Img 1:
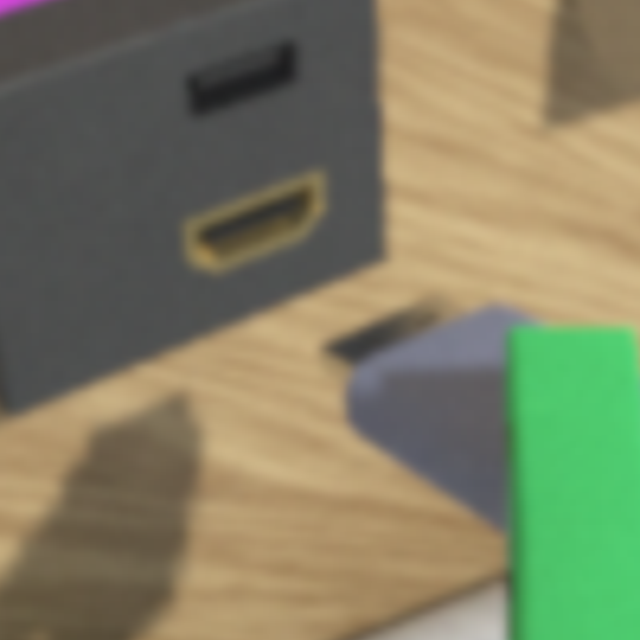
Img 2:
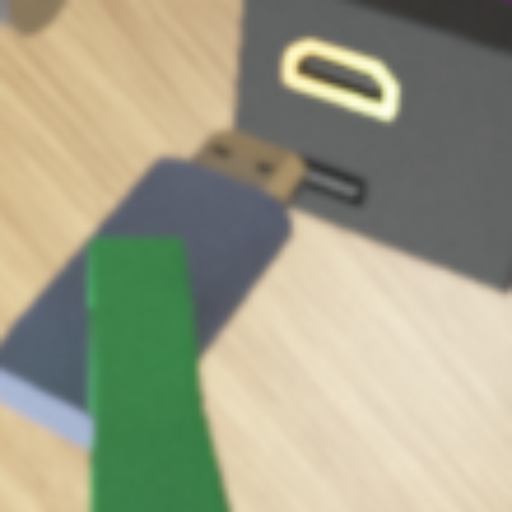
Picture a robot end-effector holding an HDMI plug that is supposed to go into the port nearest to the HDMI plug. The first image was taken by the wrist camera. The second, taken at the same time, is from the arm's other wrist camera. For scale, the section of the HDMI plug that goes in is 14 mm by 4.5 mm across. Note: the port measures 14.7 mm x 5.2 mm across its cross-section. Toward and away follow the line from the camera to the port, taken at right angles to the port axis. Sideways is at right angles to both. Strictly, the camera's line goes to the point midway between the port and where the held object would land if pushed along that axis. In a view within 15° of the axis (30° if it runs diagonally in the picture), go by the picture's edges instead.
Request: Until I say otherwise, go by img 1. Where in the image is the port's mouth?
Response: [256, 225]
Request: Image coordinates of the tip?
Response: [380, 338]
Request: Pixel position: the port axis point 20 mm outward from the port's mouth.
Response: [358, 317]
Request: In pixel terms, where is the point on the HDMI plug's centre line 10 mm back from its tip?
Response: [438, 372]
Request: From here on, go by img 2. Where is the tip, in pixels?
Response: [260, 151]
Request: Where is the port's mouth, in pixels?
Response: [340, 76]
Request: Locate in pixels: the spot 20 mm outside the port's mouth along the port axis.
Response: [274, 139]
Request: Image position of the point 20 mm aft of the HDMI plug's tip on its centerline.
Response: [177, 255]
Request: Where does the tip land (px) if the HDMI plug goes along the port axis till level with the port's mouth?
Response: [340, 74]
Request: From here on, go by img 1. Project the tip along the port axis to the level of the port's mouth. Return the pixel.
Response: [256, 227]
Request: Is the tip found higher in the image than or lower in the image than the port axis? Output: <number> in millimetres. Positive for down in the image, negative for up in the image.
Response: 0
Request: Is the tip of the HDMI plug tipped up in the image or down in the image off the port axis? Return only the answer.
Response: Down
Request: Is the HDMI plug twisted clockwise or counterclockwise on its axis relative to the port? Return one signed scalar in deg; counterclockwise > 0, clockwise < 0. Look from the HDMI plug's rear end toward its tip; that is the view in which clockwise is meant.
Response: 0
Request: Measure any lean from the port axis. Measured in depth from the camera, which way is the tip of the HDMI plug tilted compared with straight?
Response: Away from the camera
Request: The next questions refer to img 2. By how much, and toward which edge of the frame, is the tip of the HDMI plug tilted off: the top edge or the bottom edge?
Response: 6° toward the top edge
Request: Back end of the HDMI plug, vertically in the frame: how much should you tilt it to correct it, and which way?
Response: 6°, up
